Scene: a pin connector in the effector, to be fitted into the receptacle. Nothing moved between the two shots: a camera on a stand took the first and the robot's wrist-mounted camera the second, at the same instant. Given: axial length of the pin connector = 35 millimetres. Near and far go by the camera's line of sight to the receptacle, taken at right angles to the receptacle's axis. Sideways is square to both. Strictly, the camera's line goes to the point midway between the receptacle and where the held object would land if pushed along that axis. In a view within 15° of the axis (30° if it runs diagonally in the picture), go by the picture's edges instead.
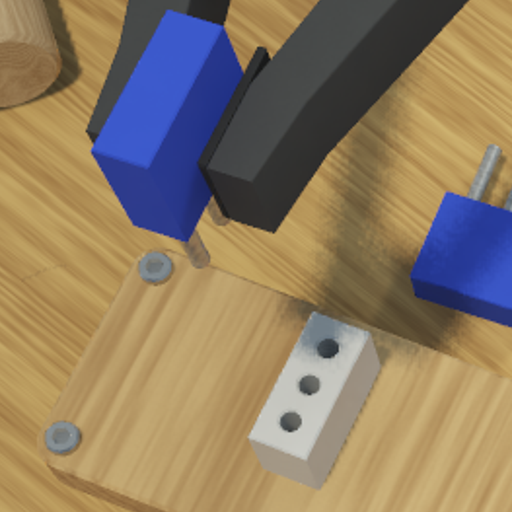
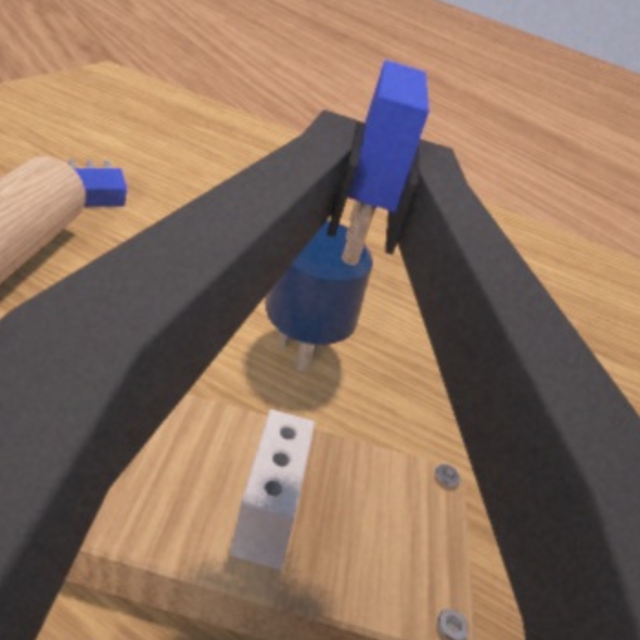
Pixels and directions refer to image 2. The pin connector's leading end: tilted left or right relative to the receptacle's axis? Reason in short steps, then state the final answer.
Leading end at (353, 239)
30 mm back along its center line: (397, 106)
If it were straight, that would be at (386, 102)
The difference has a component of 10.8 px right
At about 5.28 px/mm, that's 10.8 / 5.28 = 2.0 mm
Its top leans asin(2.0 / 30) = 4° that way, so its leading end points left
Answer: Left
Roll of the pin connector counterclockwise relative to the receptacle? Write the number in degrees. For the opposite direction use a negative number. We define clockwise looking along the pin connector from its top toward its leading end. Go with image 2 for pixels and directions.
+2
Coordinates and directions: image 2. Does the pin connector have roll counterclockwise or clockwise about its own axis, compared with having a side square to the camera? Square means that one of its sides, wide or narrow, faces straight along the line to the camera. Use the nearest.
Counterclockwise
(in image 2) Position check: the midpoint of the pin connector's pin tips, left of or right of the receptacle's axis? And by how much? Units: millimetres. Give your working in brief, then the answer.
Leading end at (353, 239), receptacle at (281, 457)
Gap along the axis ≈ 59.3 mm
Pushed straight in, it lands at (298, 462)
Its miss has a component of 17.5 px right
Scale that way ≈ 4.35 px/mm
Offset = 17.5 / 4.35 = 4.0 mm
Answer: Right, 4.0 mm
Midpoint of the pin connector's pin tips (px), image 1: (222, 217)
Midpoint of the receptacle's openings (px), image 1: (309, 383)
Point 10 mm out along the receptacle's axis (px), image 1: (299, 360)
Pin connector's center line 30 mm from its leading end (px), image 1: (167, 107)
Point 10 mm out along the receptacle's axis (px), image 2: (289, 423)
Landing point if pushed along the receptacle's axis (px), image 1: (289, 376)
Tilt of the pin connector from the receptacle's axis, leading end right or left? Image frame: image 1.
Right
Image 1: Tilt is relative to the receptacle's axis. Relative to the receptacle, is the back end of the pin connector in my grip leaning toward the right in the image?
No
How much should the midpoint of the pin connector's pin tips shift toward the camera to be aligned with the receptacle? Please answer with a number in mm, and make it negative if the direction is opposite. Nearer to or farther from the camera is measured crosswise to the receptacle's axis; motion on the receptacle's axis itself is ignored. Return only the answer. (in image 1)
+2.9
